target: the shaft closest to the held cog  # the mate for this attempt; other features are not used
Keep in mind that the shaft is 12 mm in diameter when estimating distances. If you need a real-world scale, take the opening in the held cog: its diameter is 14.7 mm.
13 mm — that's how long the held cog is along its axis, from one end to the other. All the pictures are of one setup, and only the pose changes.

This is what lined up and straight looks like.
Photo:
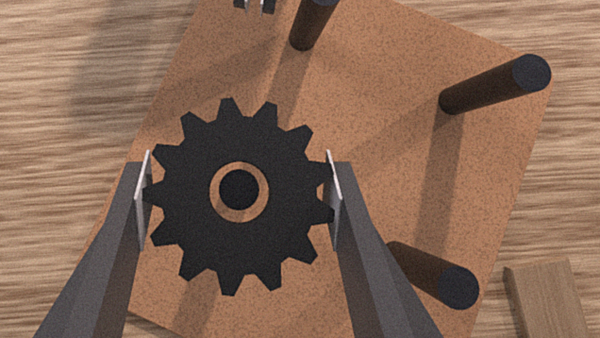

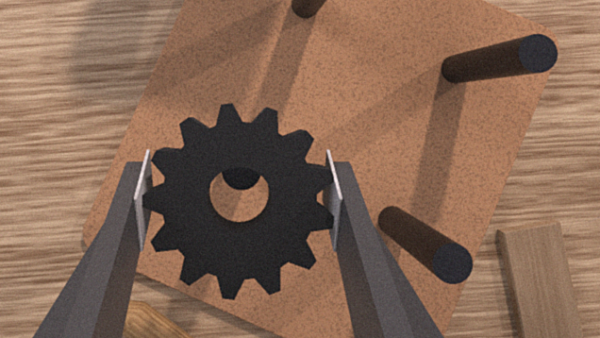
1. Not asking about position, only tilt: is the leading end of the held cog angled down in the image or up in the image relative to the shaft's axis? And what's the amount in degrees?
down, 1°
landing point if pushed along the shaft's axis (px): (239, 178)

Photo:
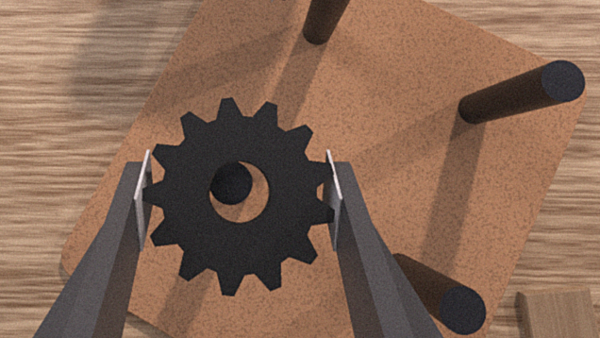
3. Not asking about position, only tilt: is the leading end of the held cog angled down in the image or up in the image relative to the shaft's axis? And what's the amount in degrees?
0°
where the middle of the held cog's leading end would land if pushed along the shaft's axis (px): (240, 190)

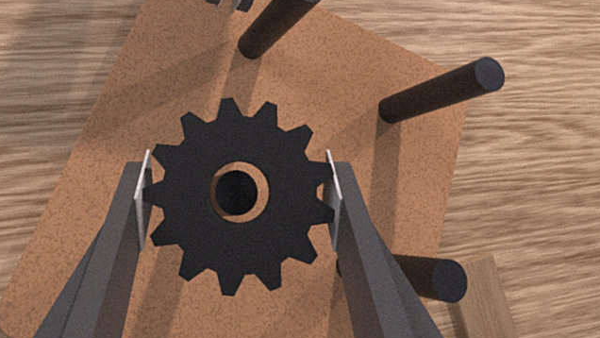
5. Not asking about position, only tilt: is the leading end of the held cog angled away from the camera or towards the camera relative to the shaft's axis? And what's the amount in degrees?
away, 17°
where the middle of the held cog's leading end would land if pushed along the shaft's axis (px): (229, 193)

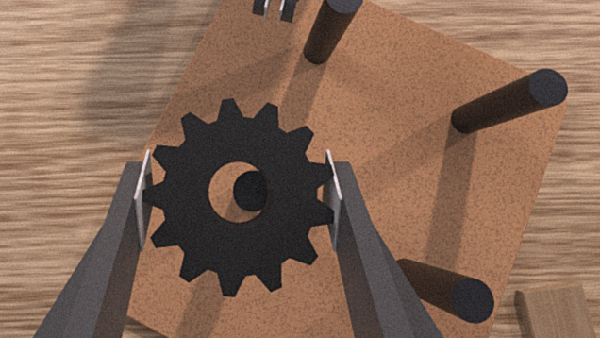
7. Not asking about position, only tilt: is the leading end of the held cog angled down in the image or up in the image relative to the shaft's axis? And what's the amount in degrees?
up, 5°
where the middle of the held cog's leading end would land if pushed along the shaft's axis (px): (238, 194)
